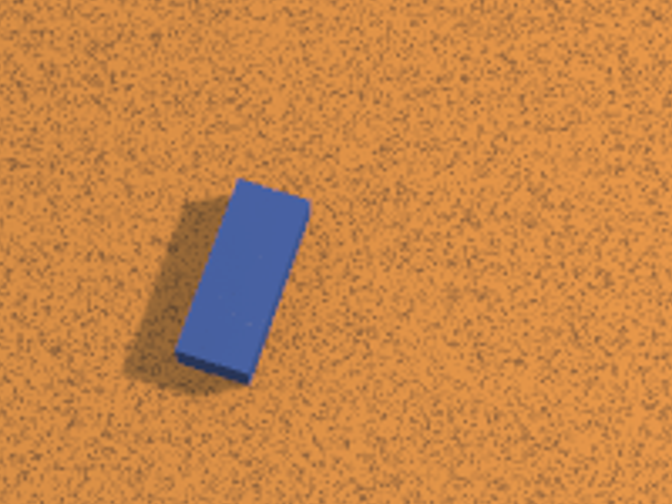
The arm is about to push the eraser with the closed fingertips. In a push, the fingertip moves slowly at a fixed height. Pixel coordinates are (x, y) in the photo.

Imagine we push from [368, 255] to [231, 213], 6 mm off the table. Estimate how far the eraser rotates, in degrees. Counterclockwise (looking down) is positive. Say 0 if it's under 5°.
47
